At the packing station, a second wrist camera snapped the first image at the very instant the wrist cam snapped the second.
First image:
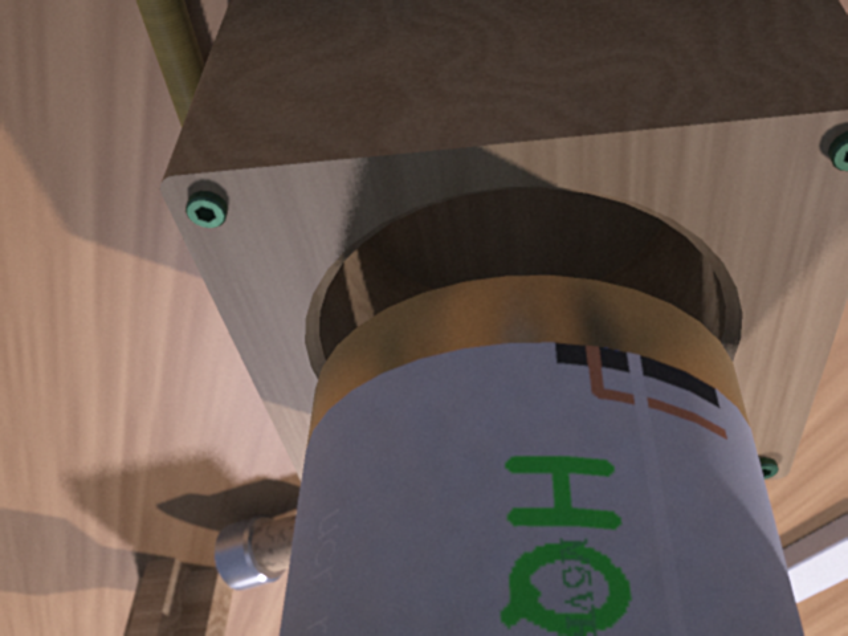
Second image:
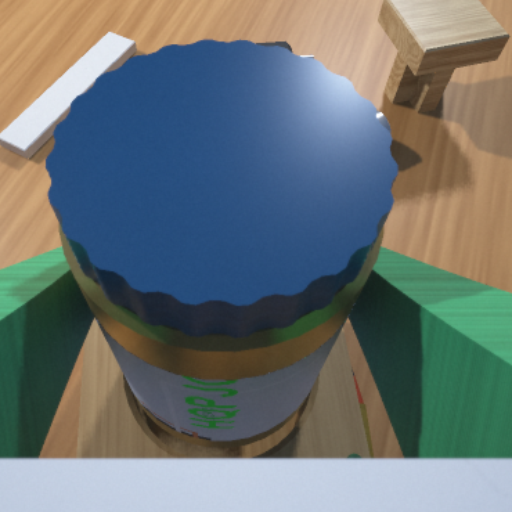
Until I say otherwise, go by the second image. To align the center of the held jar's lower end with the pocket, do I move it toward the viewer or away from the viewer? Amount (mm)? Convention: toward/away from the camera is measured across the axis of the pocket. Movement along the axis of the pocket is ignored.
Toward, 1 mm
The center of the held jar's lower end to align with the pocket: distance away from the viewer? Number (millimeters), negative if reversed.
-1
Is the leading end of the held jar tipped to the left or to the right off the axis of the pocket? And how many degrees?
0°
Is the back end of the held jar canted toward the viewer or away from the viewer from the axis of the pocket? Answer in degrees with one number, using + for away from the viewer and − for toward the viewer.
1
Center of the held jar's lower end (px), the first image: (521, 407)
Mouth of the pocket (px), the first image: (518, 353)
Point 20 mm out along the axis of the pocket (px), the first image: (524, 461)
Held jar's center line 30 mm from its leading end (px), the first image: (531, 599)
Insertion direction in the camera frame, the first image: [0.03, -0.75, 0.66]
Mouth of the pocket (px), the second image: (221, 363)
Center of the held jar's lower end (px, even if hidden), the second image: (221, 349)
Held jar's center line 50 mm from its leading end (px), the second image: (221, 277)
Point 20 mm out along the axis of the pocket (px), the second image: (221, 342)
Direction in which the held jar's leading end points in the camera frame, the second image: [0.00, 0.53, 0.85]
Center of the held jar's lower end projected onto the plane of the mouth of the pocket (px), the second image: (221, 359)
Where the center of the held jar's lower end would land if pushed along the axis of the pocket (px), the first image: (518, 358)
